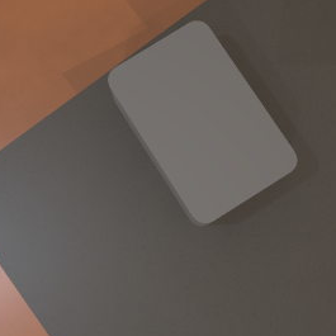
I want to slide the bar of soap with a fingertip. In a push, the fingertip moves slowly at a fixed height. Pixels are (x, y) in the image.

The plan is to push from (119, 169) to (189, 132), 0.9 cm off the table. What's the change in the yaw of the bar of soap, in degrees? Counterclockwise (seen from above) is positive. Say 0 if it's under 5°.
0

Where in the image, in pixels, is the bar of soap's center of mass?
(199, 126)

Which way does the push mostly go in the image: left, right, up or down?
right
